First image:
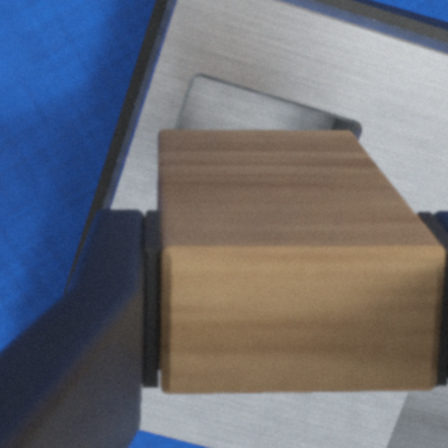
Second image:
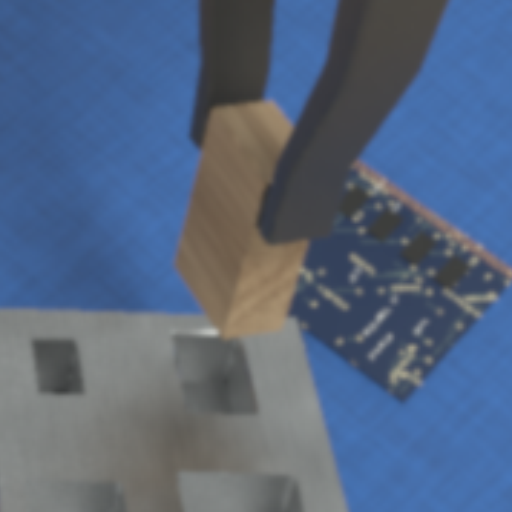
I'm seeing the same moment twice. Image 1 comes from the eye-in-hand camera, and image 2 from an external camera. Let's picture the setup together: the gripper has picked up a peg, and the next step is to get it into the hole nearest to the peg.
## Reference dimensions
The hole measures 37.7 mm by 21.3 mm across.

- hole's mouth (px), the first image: (263, 146)
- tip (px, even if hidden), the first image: (253, 180)
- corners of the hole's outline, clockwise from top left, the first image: (195, 76), (359, 126), (327, 214), (166, 167)
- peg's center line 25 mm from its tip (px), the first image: (269, 225)
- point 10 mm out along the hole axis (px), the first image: (268, 160)
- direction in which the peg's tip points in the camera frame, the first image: [-0.07, -0.18, 0.98]
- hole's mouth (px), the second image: (213, 371)
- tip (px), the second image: (226, 299)
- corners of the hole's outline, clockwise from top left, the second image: (172, 331), (238, 333), (256, 413), (188, 410)
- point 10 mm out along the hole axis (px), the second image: (219, 348)
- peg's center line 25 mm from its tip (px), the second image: (243, 237)
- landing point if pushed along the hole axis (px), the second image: (210, 361)
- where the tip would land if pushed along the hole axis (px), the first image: (242, 141)
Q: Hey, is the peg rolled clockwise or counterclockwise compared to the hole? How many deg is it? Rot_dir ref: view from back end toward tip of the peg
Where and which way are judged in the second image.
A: 16.6° counterclockwise
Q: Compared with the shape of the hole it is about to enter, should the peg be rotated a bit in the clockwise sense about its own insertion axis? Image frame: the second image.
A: Yes
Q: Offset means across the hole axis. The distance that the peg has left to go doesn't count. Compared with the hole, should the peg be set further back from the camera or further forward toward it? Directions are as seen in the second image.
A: Further forward
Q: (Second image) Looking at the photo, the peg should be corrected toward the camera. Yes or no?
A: Yes
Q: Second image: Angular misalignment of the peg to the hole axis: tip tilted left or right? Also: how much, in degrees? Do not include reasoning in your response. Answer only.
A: 1.2° left
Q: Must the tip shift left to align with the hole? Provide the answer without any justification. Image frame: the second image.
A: no
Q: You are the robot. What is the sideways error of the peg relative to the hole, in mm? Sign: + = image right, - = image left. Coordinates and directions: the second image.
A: -1.6 mm
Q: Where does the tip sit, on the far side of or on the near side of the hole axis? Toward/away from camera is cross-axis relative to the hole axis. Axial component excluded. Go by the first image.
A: near side
